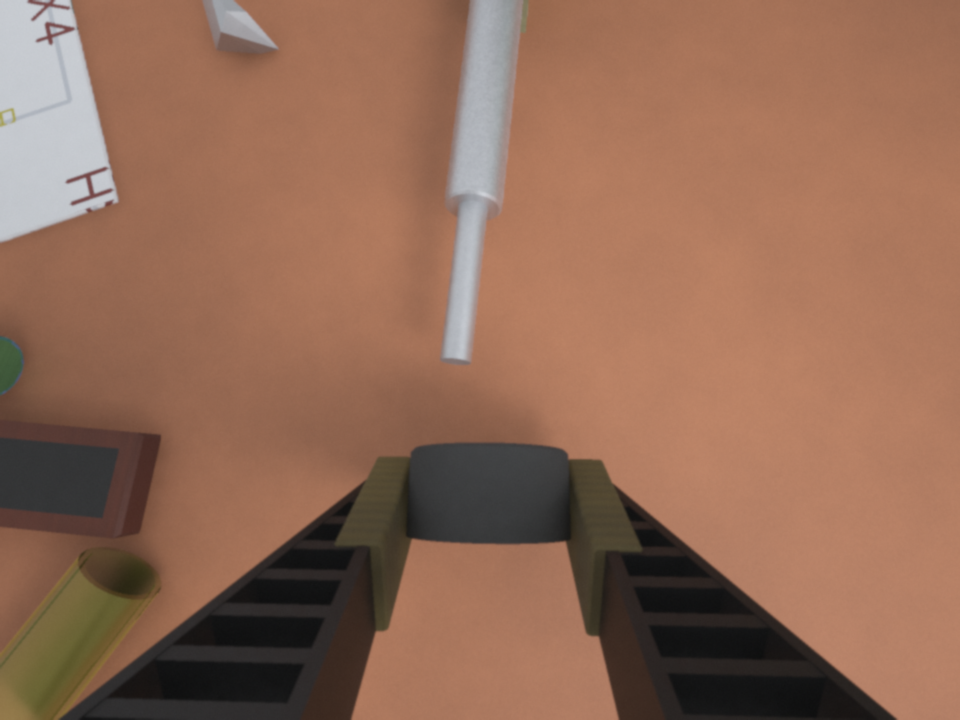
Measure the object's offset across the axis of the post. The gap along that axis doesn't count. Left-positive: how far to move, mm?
9.8 mm

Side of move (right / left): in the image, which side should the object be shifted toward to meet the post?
Left

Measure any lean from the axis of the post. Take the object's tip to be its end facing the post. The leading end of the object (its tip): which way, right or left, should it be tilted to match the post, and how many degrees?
Right, 4.8°

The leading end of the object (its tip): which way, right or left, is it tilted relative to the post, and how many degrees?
Left, 4.8°

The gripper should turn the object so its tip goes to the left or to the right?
So the tip goes to the right.

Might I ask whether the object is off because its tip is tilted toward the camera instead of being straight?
No

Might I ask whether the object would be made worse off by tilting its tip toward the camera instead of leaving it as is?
No
